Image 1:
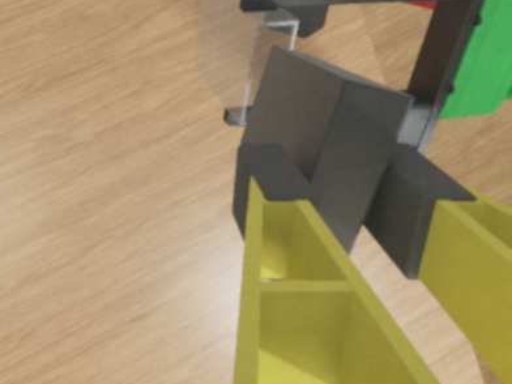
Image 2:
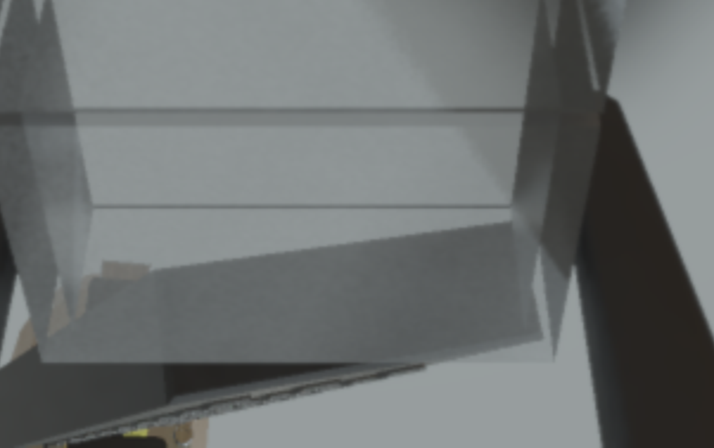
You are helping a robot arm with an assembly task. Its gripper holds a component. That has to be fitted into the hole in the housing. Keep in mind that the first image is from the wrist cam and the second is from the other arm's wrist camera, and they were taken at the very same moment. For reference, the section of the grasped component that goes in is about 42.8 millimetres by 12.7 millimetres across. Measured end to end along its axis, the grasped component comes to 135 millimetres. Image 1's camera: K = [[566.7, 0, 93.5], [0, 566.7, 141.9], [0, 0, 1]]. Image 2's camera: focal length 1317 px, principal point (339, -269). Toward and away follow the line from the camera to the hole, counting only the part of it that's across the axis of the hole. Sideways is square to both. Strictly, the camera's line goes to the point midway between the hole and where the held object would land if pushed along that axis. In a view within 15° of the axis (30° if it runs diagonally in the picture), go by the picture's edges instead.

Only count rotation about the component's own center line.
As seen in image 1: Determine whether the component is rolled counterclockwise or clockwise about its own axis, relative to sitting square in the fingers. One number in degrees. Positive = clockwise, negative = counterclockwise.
15
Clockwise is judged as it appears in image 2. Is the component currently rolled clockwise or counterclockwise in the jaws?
Counterclockwise
